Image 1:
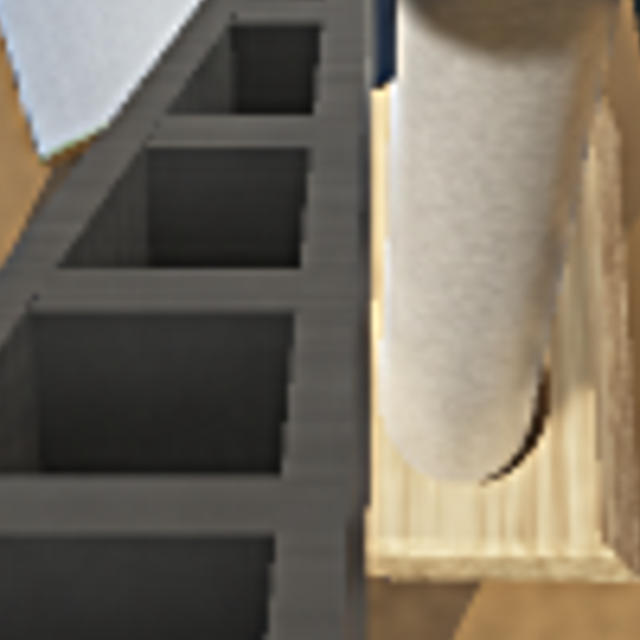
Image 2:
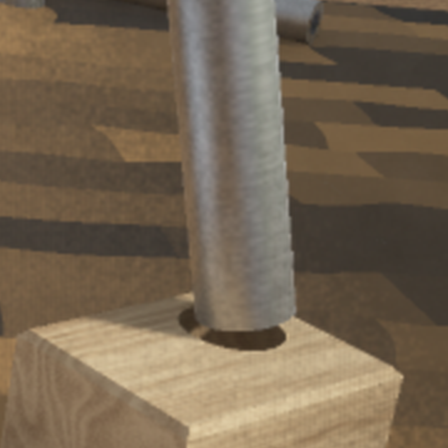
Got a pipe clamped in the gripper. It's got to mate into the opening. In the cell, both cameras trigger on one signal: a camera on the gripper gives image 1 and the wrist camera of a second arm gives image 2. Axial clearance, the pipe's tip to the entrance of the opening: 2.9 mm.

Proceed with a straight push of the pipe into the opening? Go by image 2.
Not yet. Swing the pipe's back end 15° right, pivoting on its leading end. Shift the pipe 1.7 mm left. Then slide it straight in.
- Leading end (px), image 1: [456, 398]
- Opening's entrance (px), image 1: [470, 388]
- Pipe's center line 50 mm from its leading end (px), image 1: [477, 230]
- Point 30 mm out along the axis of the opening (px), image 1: [421, 340]
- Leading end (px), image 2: [245, 313]
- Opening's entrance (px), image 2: [231, 327]
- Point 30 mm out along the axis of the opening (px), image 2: [264, 165]
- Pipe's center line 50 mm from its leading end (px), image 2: [222, 29]
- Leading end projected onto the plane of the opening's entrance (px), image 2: [242, 328]
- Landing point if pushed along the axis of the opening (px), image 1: [460, 402]

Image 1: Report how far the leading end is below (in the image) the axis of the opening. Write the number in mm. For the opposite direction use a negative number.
1.4
